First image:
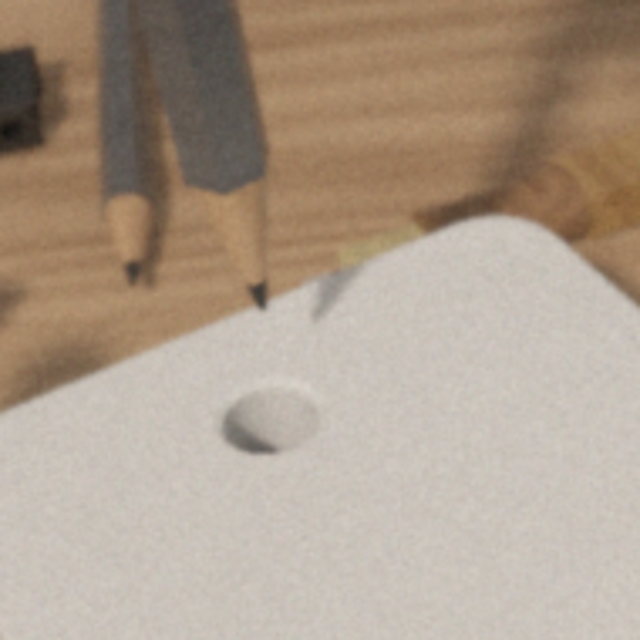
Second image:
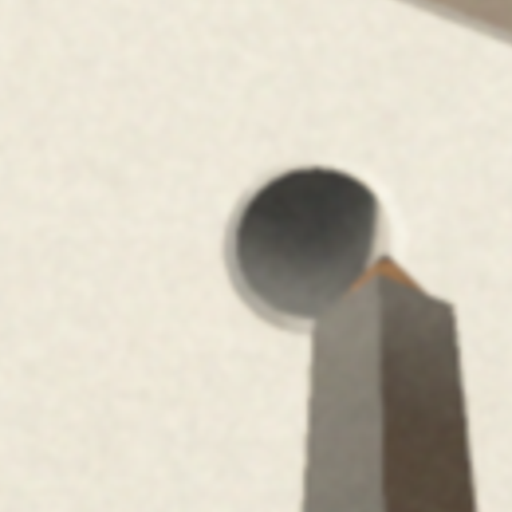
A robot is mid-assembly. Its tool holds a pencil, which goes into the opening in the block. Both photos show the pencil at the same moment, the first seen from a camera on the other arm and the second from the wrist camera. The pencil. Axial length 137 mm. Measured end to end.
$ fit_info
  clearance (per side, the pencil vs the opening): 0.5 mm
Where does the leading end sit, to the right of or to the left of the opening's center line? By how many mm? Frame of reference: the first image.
right, 1 mm
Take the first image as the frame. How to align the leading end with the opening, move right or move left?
left
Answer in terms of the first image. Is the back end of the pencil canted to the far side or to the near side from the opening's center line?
near side
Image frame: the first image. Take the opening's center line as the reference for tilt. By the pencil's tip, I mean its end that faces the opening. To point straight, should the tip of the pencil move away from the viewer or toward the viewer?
toward
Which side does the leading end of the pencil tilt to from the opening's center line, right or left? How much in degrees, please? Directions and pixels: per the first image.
right, 4.3°
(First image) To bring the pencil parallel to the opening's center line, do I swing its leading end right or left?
left
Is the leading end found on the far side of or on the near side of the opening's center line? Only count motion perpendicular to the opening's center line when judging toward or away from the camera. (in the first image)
far side
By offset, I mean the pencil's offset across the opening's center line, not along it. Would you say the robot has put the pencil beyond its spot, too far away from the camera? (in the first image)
Yes
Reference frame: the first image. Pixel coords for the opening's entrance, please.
(269, 414)
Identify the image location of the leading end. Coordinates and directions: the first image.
(263, 308)
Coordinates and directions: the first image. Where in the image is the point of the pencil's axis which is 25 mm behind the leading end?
(206, 81)
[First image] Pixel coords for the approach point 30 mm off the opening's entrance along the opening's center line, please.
(226, 139)
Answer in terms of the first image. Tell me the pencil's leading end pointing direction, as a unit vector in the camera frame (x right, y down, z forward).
[0.05, 0.70, 0.72]
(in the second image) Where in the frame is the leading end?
(385, 261)
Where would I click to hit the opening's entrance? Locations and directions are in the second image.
(315, 246)
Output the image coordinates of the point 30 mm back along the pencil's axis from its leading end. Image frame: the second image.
(391, 444)
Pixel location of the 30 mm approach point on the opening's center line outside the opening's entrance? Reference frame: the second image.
(368, 416)
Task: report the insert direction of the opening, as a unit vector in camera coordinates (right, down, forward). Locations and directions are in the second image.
[-0.09, -0.18, 0.98]
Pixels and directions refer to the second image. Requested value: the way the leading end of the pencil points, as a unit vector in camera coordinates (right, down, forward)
[0.01, -0.17, 0.98]
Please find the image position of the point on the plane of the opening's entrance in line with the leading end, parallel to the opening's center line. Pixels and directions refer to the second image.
(367, 215)
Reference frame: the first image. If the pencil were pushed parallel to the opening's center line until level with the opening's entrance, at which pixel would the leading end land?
(275, 389)
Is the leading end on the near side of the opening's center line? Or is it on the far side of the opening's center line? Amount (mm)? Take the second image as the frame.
near side, 1 mm
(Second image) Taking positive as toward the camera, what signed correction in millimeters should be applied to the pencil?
-1 mm
